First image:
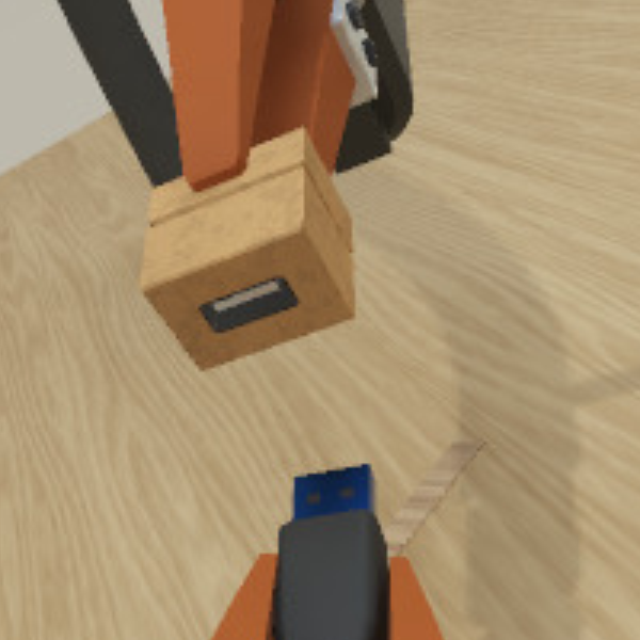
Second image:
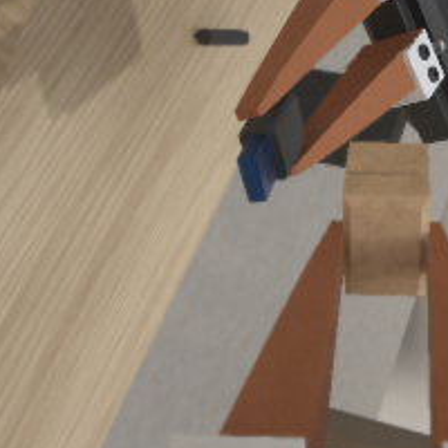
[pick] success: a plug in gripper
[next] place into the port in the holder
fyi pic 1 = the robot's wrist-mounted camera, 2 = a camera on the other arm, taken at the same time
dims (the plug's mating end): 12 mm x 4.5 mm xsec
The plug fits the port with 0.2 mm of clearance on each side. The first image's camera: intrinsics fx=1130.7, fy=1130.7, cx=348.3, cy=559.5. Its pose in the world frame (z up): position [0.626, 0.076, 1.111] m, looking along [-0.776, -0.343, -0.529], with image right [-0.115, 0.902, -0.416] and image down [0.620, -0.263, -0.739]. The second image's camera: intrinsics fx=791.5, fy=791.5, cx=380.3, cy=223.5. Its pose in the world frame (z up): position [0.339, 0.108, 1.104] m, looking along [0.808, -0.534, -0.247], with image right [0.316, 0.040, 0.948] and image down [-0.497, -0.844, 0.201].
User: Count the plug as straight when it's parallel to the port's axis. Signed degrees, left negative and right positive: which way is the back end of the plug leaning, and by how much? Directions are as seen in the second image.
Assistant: +4°

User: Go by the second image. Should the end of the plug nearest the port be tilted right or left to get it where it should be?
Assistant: right

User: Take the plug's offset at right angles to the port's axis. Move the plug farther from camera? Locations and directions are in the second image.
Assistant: No

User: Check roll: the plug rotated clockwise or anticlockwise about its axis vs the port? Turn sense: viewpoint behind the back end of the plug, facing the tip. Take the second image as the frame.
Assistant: Clockwise

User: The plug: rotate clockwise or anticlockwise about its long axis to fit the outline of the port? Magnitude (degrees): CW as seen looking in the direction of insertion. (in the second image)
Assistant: Anticlockwise, 9°

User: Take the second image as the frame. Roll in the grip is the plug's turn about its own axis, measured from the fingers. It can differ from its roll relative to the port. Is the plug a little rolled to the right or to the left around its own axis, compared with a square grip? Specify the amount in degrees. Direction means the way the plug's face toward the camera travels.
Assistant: Right, 15°

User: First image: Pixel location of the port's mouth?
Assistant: [248, 305]

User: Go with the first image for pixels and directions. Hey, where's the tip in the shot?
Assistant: [335, 479]

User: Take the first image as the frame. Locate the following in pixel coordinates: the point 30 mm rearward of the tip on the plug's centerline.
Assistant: [331, 634]

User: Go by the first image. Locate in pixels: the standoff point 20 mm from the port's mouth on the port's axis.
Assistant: [243, 411]

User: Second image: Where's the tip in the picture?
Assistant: [251, 180]

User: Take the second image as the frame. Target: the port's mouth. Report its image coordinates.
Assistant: [388, 190]

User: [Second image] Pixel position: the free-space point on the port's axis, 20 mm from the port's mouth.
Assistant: [390, 149]

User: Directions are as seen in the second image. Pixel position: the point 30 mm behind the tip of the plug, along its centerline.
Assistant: [279, 124]

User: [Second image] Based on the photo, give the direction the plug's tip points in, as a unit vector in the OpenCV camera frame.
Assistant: [-0.11, 0.54, -0.83]

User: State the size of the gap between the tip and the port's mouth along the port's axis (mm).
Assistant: 6 mm

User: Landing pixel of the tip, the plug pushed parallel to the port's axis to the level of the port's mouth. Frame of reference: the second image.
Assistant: [247, 193]

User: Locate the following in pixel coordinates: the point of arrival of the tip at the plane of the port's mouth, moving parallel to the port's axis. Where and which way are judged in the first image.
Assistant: [334, 451]

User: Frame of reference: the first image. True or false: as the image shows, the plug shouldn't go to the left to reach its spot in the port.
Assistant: False

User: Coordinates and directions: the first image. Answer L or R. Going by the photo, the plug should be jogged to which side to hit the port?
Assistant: L

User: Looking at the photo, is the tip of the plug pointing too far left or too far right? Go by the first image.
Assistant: It's pointing too far right.

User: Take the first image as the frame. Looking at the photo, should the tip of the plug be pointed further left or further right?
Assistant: It should be pointed further left.
